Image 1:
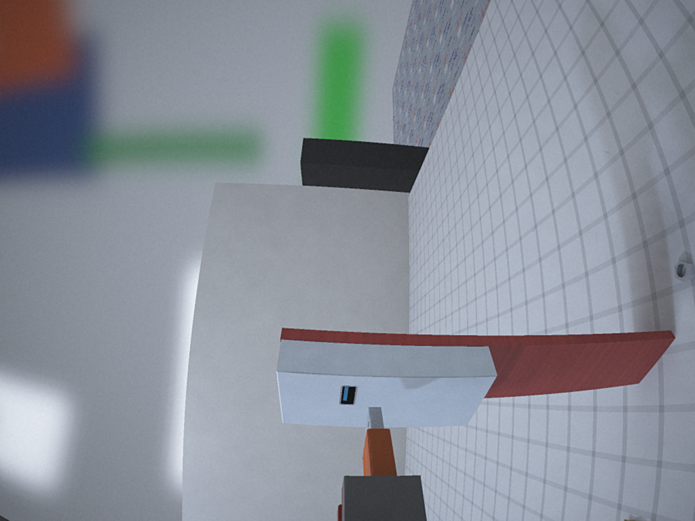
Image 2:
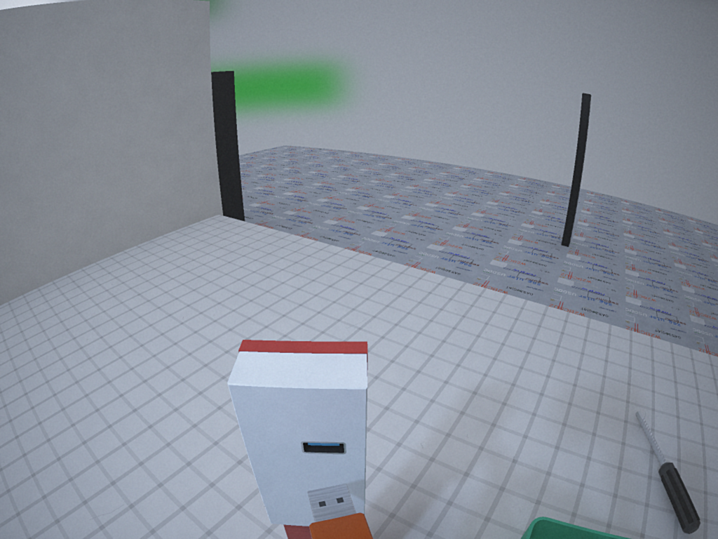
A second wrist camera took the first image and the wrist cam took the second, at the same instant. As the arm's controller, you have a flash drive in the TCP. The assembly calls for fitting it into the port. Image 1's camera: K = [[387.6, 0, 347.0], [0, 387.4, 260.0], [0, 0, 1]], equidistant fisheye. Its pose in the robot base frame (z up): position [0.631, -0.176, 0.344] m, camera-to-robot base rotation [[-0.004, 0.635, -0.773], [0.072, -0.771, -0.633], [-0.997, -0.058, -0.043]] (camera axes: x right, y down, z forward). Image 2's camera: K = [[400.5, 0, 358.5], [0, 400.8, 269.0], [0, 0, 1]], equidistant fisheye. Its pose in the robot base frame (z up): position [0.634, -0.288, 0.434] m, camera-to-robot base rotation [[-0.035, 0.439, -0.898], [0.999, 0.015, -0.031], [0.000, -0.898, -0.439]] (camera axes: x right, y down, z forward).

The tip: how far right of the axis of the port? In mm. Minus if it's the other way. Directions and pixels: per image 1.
8.8

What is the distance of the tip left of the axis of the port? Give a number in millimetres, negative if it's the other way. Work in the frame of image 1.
-8.8

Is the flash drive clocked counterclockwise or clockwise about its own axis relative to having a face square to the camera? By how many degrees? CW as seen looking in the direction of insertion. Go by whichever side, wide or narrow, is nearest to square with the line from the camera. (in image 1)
clockwise, 11 degrees

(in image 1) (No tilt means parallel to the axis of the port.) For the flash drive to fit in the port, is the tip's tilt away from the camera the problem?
Yes

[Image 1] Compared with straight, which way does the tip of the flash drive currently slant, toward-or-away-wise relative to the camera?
Away from the camera

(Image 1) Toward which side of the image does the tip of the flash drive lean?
Left
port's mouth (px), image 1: (348, 395)
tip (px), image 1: (373, 418)
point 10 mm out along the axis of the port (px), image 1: (348, 418)
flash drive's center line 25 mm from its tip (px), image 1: (379, 473)
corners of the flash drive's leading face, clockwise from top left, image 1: (368, 406), (381, 406), (377, 430), (365, 429)
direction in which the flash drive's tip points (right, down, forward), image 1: [-0.03, -0.37, 0.93]
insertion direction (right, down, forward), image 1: [0.00, -0.61, 0.79]
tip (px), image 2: (327, 490)
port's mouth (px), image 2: (323, 447)
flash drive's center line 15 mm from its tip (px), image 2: (339, 531)
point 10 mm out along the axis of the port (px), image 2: (321, 474)
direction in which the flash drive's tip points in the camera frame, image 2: [-0.28, -0.43, 0.86]
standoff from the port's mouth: 10.3 mm
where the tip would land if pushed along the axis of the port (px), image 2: (329, 464)
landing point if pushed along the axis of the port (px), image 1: (371, 394)

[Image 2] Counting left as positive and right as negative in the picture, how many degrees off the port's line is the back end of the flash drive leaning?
-16°
